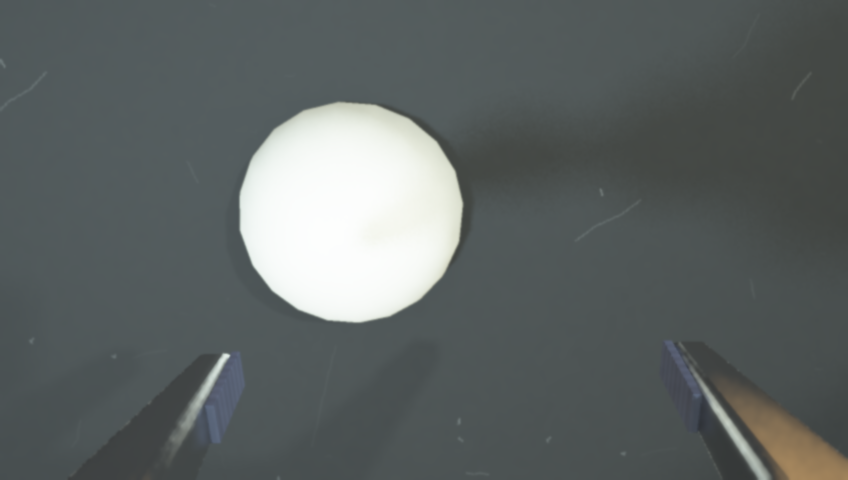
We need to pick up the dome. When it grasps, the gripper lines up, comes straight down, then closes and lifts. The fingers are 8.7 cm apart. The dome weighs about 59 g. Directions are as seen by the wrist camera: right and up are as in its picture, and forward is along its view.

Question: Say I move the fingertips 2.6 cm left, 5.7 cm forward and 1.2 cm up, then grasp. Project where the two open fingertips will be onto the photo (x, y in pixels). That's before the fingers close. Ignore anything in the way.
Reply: (200, 293) and (503, 284)

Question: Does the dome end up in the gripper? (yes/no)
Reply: no

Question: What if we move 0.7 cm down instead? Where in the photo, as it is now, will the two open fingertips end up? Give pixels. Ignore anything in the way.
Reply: (242, 399) and (660, 389)

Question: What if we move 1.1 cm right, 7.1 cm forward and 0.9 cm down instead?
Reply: (335, 355) and (621, 348)
